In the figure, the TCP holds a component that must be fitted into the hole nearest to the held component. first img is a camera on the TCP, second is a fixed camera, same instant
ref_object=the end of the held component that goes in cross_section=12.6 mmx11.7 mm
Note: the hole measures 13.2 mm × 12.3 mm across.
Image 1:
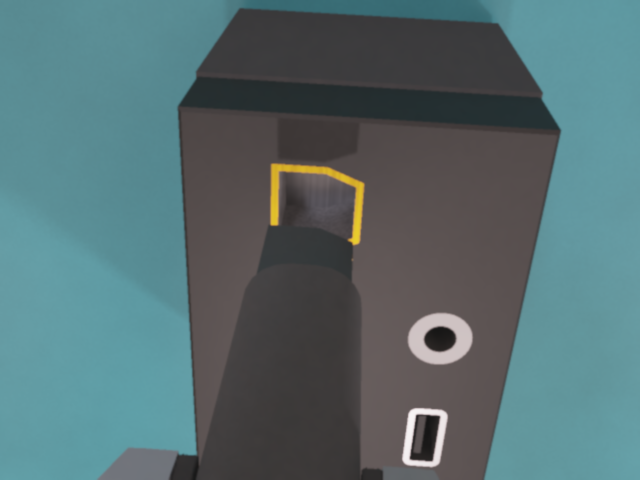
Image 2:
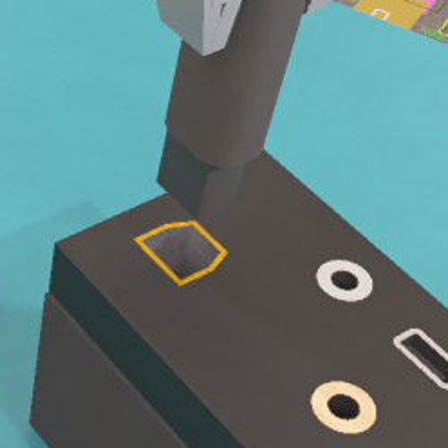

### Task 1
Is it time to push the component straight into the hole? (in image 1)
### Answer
Yes. It's lined up and straight, so slide it straight in.
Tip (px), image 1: (309, 265)
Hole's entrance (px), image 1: (316, 210)
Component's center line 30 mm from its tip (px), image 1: (290, 416)
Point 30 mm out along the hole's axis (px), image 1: (301, 321)
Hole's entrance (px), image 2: (183, 249)
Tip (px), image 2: (198, 191)
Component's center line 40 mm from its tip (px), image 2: (241, 19)
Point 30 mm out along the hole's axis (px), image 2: (211, 138)
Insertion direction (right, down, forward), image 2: [-0.02, 0.63, 0.77]
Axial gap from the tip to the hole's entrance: 17 mm
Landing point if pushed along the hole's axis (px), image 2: (184, 249)
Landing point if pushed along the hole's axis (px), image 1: (316, 211)
